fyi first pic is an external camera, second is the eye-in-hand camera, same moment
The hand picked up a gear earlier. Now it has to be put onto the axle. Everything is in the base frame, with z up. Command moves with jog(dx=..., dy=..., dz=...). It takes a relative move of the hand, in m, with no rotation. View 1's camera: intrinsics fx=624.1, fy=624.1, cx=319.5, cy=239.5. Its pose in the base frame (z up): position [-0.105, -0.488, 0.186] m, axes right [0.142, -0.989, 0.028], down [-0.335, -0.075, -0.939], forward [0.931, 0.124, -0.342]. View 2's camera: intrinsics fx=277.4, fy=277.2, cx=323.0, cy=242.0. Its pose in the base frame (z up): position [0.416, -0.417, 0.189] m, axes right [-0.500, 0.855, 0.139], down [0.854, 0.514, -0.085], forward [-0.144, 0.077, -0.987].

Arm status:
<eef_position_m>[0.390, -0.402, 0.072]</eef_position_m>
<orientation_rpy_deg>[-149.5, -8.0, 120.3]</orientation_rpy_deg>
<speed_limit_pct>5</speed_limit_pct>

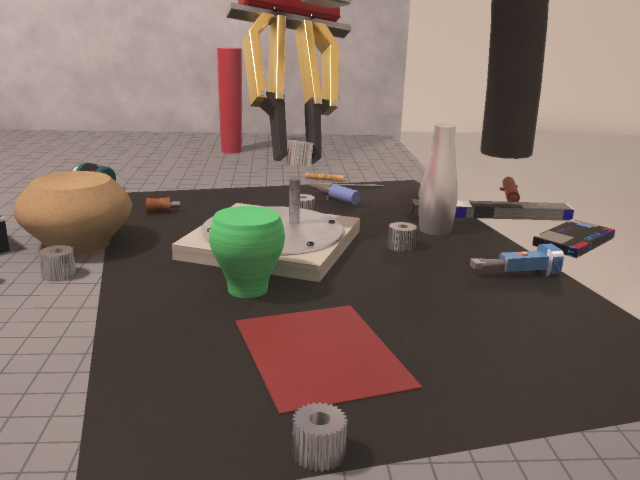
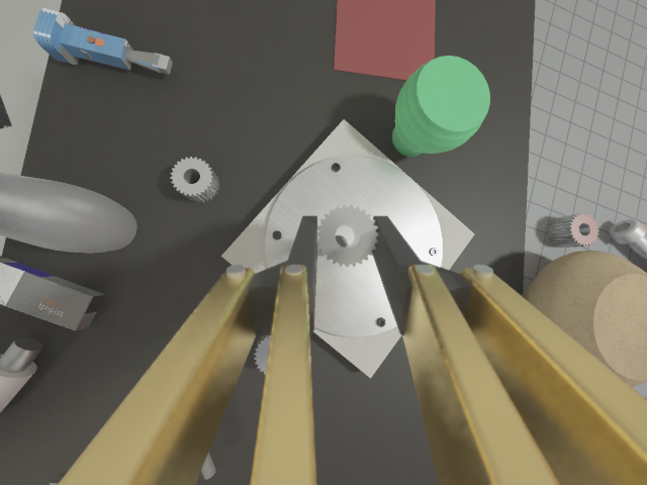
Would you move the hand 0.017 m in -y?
jog(dx=0.000, dy=-0.017, dz=0.000)
